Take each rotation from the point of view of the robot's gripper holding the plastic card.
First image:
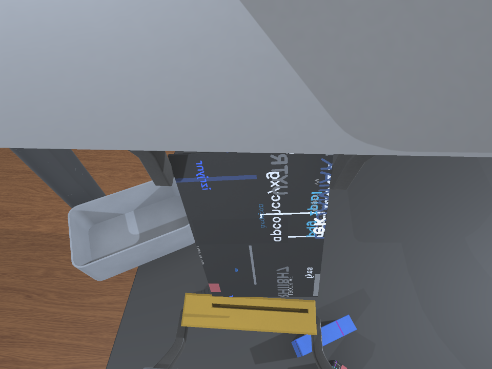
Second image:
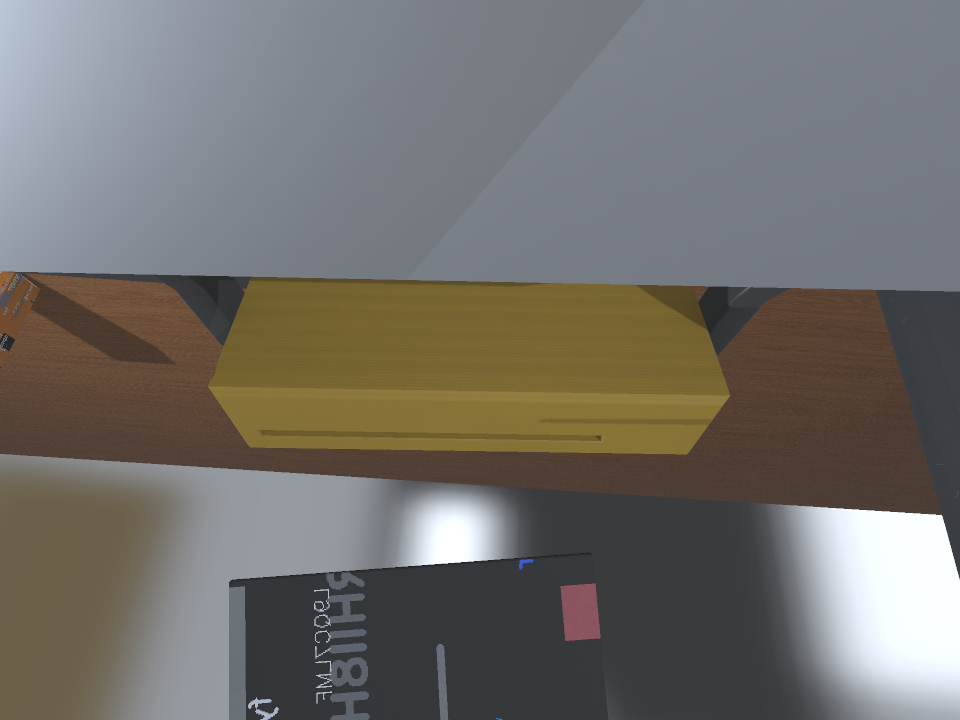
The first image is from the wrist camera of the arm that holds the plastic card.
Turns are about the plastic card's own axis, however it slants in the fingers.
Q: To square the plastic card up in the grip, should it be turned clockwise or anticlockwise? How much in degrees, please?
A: 2 degrees anticlockwise
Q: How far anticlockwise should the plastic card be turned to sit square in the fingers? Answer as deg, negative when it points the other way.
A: 2
